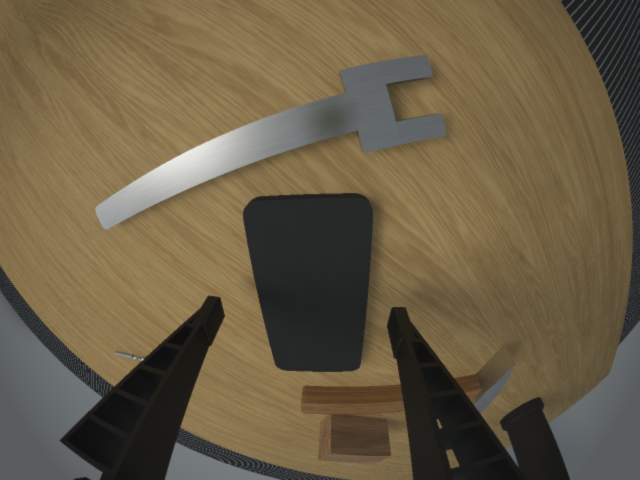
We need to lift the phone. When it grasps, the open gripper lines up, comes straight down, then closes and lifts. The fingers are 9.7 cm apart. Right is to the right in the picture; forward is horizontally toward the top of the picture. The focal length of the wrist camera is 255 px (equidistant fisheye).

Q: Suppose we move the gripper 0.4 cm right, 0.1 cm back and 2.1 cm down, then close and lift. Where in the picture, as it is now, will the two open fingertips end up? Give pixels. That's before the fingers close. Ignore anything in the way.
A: (239, 287) and (388, 295)

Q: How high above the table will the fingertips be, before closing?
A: 0.5 cm

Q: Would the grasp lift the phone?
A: Yes

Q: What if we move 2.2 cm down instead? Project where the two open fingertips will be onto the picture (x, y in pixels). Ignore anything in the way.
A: (234, 285) and (382, 293)
